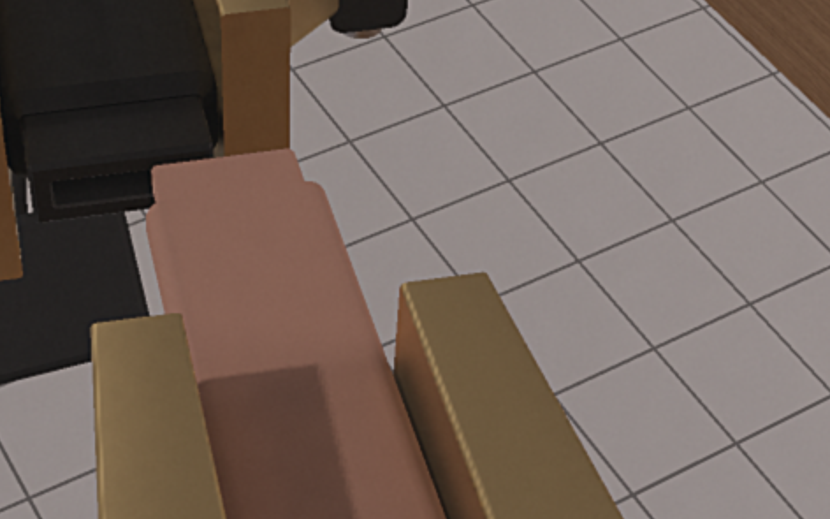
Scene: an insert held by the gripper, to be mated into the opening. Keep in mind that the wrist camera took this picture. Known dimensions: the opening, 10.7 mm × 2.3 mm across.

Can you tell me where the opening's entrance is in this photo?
(123, 186)
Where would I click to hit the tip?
(222, 167)
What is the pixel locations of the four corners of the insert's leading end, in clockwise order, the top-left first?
(154, 166), (289, 148), (289, 168), (155, 186)
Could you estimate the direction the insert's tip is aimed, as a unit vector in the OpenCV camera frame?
[-0.17, -0.64, 0.75]
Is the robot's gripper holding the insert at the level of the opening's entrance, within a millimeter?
No
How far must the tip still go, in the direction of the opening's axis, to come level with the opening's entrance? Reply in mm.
5.8 mm
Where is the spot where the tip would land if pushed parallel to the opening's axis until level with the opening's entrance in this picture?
(209, 119)
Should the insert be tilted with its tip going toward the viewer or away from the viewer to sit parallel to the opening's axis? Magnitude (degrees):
1° toward
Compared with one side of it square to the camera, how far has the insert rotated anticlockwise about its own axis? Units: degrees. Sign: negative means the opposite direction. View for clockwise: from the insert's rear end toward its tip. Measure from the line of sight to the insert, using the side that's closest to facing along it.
-12
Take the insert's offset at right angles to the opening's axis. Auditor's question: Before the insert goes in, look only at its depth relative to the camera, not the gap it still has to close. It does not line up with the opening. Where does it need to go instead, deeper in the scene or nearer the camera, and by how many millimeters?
Deeper in the scene, 4.4 mm
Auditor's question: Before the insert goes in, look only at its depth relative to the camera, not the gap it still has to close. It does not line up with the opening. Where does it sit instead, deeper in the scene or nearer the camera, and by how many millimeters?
Nearer the camera, 4.4 mm
